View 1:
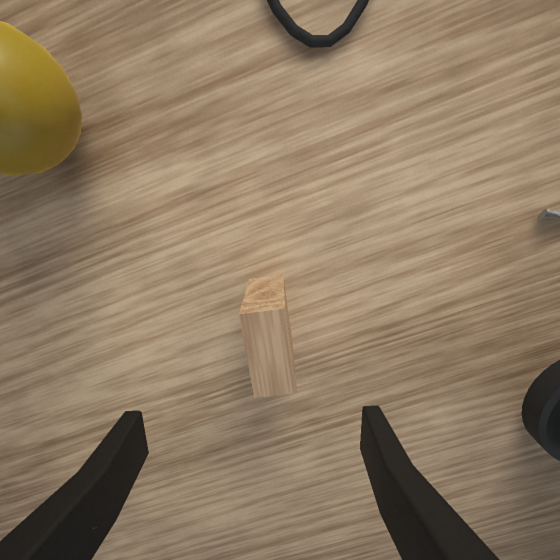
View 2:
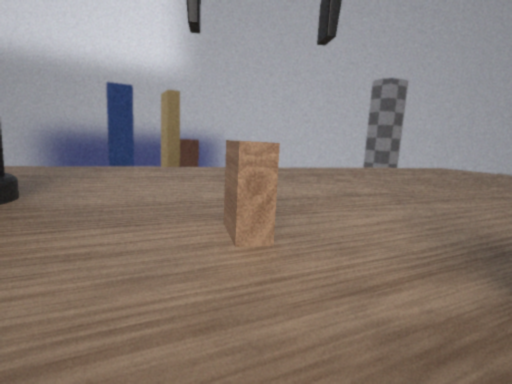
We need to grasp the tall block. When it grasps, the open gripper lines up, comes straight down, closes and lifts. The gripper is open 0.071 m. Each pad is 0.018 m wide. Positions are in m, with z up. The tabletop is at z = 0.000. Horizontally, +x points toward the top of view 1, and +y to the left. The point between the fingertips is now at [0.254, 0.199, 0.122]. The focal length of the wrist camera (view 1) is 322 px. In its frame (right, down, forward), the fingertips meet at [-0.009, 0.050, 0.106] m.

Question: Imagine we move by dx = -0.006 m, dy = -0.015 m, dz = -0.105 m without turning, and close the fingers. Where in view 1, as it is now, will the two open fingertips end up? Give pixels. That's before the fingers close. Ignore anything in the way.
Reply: [234, 319] and [344, 317]

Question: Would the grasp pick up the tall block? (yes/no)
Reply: yes
